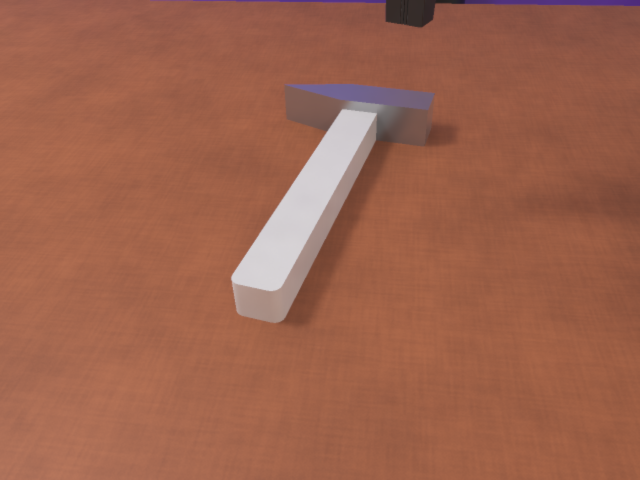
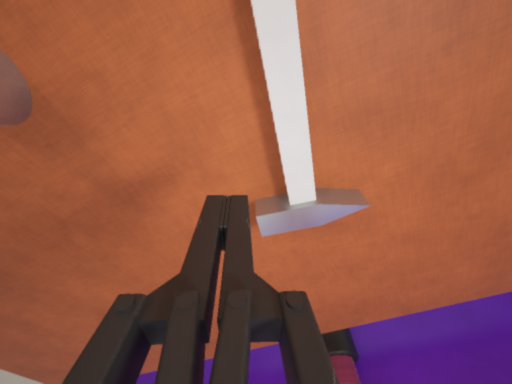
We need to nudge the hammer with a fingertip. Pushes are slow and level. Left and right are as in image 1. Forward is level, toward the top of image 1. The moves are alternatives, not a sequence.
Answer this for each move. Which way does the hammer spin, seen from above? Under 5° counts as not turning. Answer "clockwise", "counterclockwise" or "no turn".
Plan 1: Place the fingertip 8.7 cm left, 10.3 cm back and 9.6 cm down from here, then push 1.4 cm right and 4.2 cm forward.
no turn
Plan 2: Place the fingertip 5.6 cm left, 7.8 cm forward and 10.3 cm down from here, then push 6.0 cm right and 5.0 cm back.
counterclockwise
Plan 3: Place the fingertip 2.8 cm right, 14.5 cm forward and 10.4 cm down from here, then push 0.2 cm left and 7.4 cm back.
clockwise
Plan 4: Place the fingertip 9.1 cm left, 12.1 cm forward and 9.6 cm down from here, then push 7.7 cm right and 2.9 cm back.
clockwise
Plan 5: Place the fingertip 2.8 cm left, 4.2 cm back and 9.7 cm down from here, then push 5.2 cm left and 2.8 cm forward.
clockwise
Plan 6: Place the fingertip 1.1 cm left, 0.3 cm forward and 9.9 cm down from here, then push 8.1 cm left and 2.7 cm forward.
clockwise
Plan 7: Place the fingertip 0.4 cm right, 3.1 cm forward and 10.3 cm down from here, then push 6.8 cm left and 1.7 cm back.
clockwise
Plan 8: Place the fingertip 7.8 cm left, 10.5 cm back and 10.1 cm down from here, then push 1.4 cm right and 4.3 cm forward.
no turn
